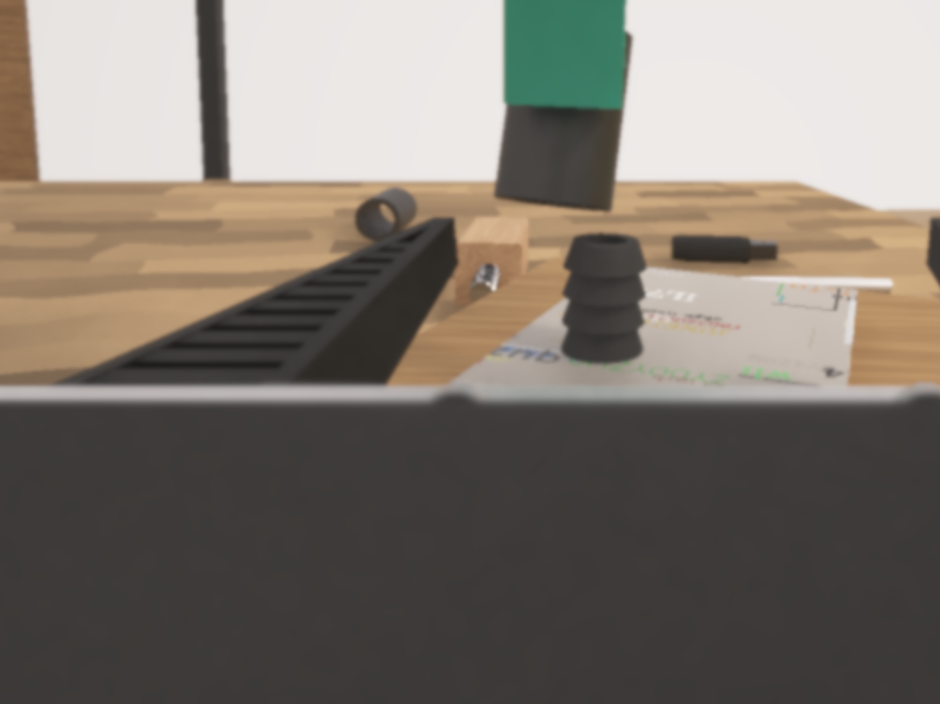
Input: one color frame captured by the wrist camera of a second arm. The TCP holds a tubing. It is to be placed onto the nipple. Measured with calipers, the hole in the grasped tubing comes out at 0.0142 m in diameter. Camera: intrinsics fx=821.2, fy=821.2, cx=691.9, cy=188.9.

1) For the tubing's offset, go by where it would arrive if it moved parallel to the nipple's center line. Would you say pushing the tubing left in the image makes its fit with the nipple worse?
Yes

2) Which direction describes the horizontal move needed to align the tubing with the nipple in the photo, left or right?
Right

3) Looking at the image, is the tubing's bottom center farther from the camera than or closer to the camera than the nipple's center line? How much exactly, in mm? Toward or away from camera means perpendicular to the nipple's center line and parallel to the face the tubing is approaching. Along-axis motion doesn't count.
3 mm farther

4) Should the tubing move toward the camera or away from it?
toward

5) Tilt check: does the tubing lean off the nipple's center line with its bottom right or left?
Left

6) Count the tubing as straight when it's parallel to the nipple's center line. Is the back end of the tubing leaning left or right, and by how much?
Right, 5°

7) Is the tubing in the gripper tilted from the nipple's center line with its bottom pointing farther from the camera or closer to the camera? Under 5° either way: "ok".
Closer

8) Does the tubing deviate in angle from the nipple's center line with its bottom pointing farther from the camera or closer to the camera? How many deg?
13° closer
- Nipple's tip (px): [606, 239]
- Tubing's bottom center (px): [553, 205]
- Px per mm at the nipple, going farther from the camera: 1.4
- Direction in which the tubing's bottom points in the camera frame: [-0.12, 0.99, -0.07]
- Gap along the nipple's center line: 5 mm
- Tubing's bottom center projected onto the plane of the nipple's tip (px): [552, 234]
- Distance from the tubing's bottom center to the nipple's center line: 9 mm
